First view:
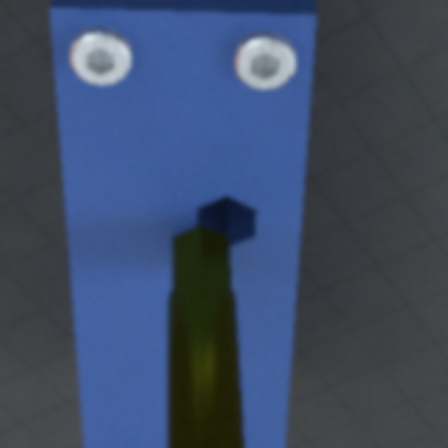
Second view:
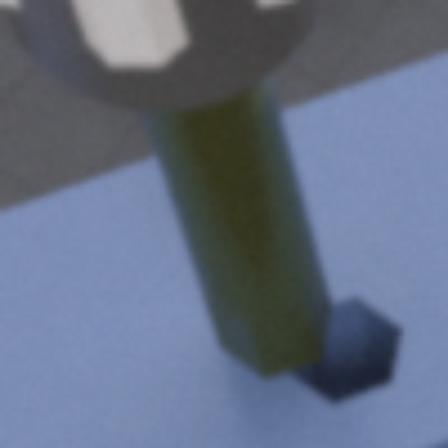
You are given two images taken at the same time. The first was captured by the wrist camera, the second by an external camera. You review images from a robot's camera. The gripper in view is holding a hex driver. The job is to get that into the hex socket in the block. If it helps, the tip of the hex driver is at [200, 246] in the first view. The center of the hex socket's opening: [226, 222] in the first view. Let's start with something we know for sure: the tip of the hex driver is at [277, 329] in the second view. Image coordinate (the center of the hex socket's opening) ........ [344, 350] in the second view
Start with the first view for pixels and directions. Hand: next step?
Tilt the hex driver's back end 3 degrees to the left, pivoting on its leading end. Move the hex driver 3.1 mm to the right and 3.9 mm toward the viewer. Then slide it straight in.
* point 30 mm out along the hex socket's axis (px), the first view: [220, 402]
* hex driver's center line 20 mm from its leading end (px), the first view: [203, 361]
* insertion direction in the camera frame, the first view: [0.01, -0.65, 0.76]
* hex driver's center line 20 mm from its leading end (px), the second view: [235, 191]
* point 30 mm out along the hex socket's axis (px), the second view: [279, 116]
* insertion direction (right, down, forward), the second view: [0.03, 0.38, 0.93]
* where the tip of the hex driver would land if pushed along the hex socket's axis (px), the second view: [277, 332]
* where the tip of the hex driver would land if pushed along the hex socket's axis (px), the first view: [200, 245]

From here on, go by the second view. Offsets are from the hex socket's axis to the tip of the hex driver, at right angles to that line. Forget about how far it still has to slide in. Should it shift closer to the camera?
Yes

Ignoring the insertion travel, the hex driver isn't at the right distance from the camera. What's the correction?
Bring it closer to the camera.

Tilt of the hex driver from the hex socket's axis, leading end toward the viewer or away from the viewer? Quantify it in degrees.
3 degrees away

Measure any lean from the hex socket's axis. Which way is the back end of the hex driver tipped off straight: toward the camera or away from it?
The back end is tipped toward the camera.
